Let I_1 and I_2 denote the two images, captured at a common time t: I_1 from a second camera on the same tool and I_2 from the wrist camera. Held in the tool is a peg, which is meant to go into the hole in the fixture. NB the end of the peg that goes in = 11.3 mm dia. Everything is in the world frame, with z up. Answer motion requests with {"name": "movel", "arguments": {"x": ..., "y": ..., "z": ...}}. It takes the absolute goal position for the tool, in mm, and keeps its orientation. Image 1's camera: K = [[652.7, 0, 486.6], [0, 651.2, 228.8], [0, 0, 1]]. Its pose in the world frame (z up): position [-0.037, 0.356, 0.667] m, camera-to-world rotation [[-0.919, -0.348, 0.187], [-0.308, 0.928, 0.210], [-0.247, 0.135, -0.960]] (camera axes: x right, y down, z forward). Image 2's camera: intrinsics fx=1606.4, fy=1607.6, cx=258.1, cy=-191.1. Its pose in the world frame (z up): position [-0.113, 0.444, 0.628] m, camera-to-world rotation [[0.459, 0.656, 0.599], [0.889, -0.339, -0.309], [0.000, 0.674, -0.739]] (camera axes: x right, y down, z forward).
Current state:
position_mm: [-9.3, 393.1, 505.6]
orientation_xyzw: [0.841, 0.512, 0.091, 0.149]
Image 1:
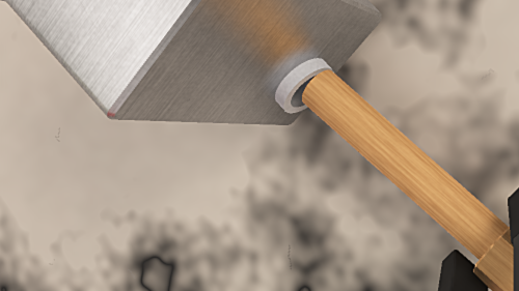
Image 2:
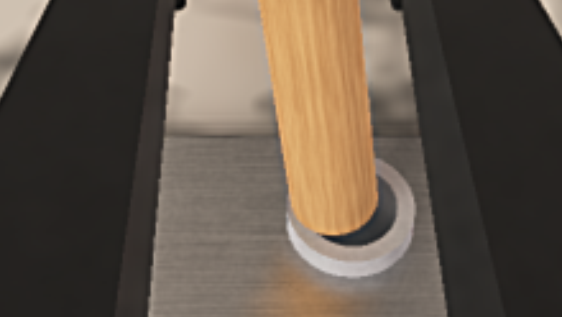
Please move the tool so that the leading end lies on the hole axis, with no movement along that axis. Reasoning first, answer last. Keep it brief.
Now at [-9.3, 393.1, 505.6]
Move by [1.0, 1.9, 0.8]
x: -9.3 + 1.0 = -8.3
y: 393.1 + 1.9 = 395.0
z: 505.6 + 0.8 = 506.4
Answer: {"name": "movel", "arguments": {"x": -8.3, "y": 395.0, "z": 506.4}}
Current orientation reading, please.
[0.841, 0.512, 0.091, 0.149]
